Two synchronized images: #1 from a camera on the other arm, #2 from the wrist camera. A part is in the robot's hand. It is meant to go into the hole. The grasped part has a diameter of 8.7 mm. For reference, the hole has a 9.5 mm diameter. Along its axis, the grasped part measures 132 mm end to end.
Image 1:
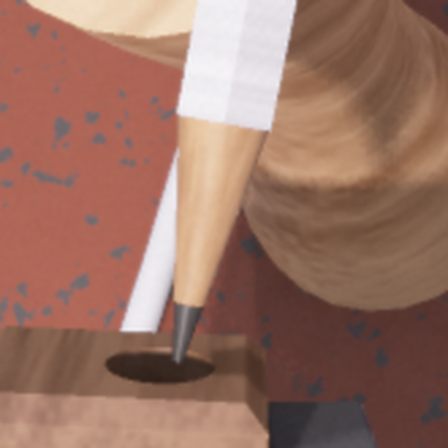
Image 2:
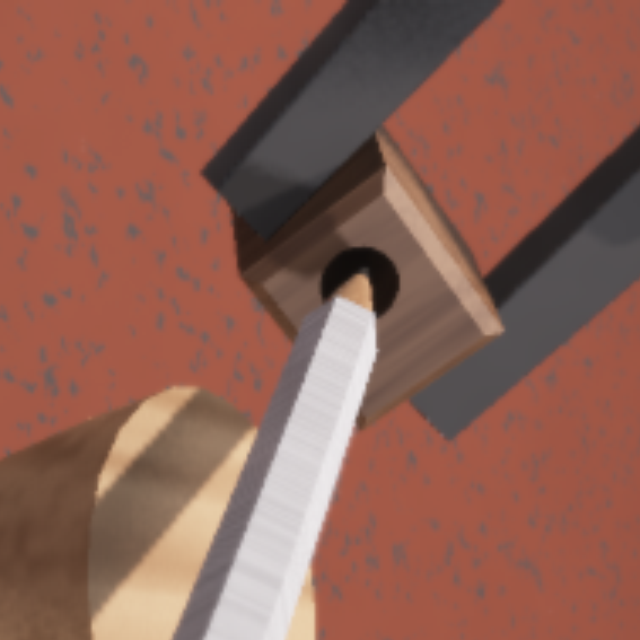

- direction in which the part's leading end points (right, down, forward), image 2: [0.19, -0.57, 0.80]
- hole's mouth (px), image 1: (160, 365)
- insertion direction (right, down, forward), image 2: [-0.04, -0.59, 0.80]
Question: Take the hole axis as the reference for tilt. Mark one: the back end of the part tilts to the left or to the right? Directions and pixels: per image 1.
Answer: right
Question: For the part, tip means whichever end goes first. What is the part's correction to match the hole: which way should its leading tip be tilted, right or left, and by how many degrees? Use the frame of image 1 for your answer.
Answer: Right, 9 degrees
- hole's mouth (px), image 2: (359, 285)
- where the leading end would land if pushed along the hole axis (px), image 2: (363, 267)
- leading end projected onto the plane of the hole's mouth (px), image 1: (177, 371)
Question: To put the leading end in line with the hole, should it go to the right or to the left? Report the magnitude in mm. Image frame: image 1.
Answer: left, 1.5 mm
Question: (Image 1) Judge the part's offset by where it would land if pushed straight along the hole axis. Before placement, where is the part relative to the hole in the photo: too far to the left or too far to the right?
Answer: It's too far to the right.
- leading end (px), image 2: (364, 270)
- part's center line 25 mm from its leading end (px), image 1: (235, 60)
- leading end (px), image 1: (177, 361)
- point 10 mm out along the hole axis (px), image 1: (163, 251)
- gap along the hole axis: 1.0 mm
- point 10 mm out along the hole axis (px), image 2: (368, 317)
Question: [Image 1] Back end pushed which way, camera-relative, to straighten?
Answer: Toward the camera.
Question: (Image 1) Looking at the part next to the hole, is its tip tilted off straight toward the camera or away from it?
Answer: Its tip is tilted off toward the camera.
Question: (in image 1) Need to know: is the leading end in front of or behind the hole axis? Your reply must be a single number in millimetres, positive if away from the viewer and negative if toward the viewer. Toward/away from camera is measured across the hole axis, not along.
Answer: -1.6
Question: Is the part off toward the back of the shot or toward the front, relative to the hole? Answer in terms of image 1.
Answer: Toward the front
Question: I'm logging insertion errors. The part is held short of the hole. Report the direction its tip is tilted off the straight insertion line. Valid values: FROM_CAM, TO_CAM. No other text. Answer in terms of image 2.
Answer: FROM_CAM
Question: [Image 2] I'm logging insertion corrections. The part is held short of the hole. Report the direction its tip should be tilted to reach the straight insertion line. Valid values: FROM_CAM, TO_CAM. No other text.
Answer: TO_CAM
